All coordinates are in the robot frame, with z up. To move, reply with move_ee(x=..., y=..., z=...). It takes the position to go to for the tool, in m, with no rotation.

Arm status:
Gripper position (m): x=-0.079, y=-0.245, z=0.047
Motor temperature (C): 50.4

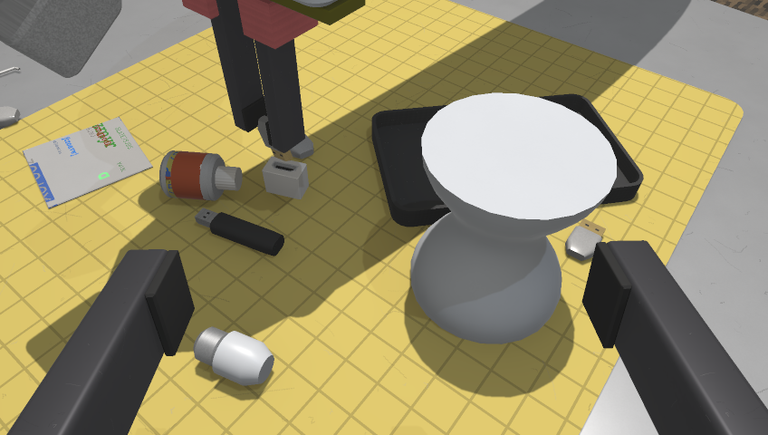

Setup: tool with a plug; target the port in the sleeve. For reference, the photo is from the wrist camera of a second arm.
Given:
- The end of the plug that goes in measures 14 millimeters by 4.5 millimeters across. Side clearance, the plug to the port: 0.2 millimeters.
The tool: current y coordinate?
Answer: -0.245

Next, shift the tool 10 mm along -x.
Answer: move_ee(x=-0.089, y=-0.245, z=0.047)
